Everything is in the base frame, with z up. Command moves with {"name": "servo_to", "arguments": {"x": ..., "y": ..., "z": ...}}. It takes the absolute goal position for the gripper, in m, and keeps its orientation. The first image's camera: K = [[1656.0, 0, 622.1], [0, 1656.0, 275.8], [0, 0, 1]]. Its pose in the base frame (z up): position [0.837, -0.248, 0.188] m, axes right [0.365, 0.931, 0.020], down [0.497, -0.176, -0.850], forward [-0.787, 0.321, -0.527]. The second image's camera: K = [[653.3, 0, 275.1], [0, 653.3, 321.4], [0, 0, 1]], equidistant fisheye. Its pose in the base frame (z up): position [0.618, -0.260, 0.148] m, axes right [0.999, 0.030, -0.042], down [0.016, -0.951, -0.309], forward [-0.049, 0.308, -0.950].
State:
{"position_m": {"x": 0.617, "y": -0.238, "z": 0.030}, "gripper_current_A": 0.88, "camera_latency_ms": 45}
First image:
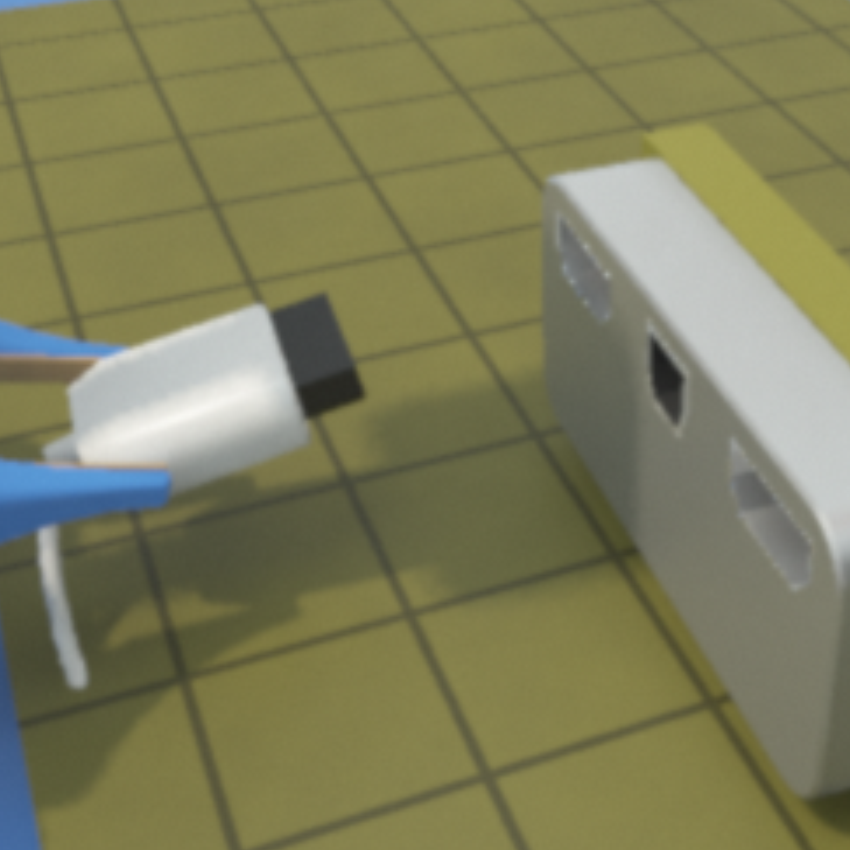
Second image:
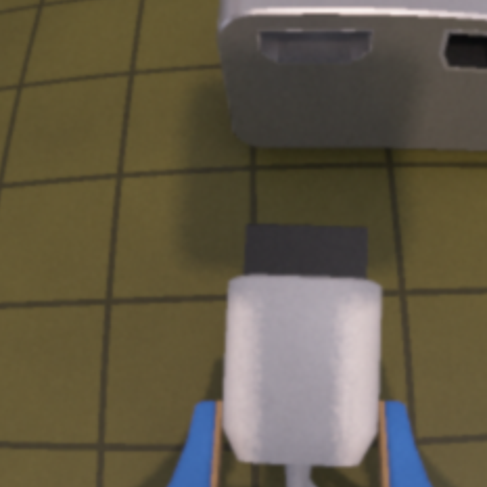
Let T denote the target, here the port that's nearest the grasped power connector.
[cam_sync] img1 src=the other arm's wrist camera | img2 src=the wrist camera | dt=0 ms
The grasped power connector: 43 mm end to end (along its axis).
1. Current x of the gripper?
0.617 m

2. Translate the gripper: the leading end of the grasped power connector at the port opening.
{"name": "servo_to", "arguments": {"x": 0.618, "y": -0.198, "z": 0.037}}
